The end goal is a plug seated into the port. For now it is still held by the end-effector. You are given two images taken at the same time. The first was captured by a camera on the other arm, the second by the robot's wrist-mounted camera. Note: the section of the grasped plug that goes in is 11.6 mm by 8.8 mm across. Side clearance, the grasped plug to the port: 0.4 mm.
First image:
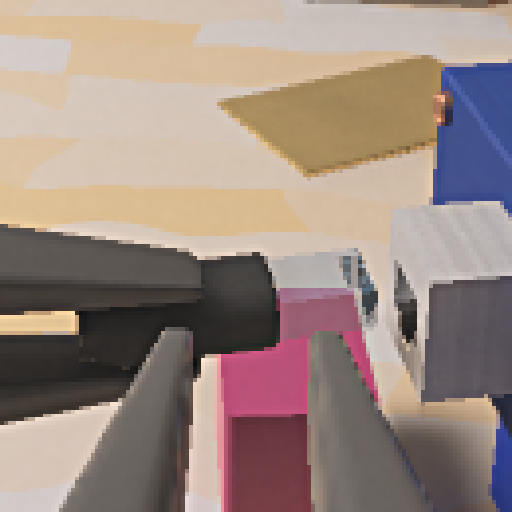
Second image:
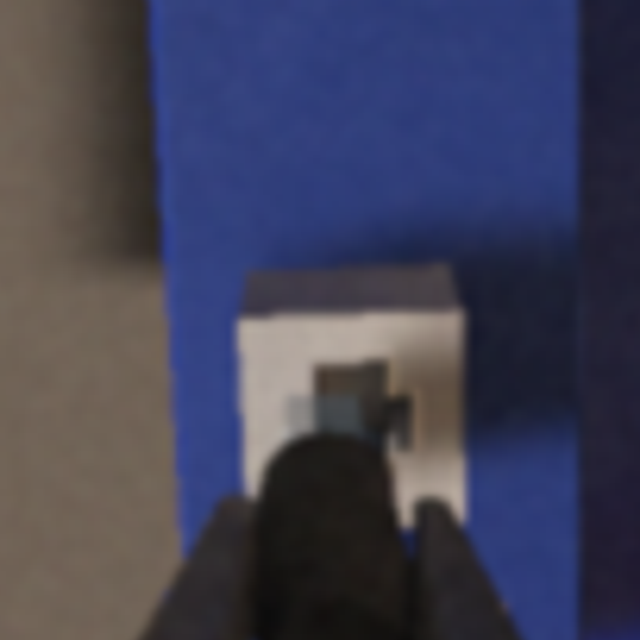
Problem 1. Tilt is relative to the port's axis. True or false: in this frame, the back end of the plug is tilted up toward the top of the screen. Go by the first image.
False
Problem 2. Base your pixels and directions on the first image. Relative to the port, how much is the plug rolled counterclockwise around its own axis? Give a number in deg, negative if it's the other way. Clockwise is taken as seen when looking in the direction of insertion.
-3
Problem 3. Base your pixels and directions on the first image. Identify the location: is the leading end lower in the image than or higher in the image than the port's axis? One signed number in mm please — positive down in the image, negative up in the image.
-2.9
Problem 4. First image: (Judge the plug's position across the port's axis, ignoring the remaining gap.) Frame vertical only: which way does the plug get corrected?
Toward the bottom
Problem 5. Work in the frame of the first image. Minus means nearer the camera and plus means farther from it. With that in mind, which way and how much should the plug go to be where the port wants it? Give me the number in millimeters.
+1.2 mm
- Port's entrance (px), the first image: x=406, y=303
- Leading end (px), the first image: x=367, y=287
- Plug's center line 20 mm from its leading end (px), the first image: x=236, y=303
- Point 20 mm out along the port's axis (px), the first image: x=277, y=314
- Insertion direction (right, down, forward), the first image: [0.98, -0.06, 0.17]
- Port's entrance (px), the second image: x=353, y=423
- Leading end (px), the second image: x=320, y=453
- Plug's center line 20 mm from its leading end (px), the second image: x=327, y=538
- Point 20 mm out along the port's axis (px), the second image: x=356, y=505
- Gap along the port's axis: 6.1 mm
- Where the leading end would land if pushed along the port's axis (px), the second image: x=320, y=430
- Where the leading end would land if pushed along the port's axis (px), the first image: x=406, y=283
